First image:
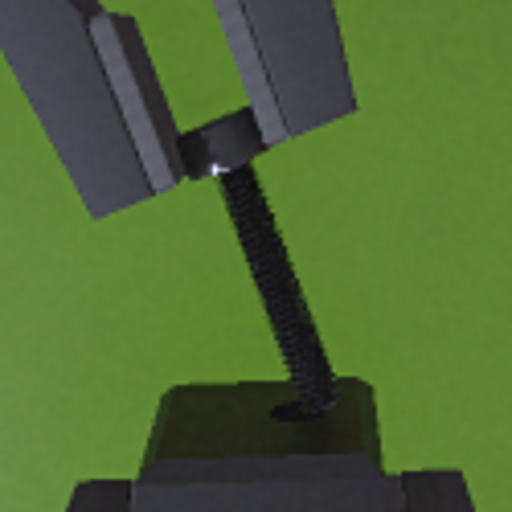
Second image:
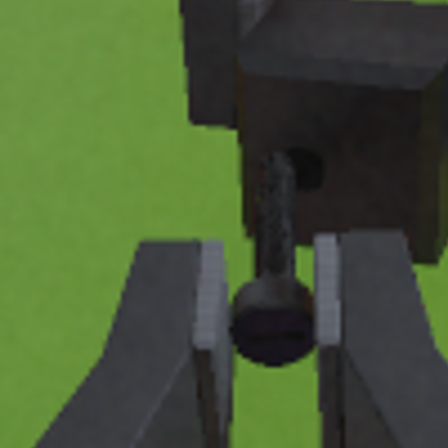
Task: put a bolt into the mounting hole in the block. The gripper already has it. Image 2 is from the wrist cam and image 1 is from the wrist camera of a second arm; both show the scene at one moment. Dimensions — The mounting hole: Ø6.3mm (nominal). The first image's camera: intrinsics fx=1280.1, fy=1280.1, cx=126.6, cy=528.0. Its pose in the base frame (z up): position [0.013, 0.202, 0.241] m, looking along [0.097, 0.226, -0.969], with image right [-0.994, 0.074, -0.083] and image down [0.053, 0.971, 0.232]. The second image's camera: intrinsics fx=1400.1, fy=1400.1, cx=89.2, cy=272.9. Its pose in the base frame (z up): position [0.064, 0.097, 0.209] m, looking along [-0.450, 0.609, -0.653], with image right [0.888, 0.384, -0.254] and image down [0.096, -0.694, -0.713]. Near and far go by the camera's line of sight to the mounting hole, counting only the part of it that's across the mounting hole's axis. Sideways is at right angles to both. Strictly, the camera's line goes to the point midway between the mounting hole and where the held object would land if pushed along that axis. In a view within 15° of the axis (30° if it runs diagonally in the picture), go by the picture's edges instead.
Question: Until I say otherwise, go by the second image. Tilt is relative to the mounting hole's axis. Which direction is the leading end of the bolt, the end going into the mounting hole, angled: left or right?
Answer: left
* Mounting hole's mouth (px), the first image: (296, 412)
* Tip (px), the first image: (322, 404)
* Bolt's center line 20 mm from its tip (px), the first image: (258, 235)
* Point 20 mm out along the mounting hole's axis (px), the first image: (290, 234)
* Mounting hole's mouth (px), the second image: (301, 169)
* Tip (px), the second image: (276, 168)
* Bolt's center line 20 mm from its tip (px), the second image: (274, 264)
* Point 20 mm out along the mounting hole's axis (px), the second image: (246, 250)
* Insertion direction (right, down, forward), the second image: [0.43, -0.52, 0.74]
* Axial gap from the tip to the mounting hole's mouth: 0.9 mm
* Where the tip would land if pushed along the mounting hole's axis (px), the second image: (278, 164)
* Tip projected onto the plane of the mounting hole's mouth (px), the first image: (322, 411)

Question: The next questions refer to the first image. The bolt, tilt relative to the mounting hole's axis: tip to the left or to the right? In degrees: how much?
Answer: 18° right

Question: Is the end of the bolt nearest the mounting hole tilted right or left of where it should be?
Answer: right
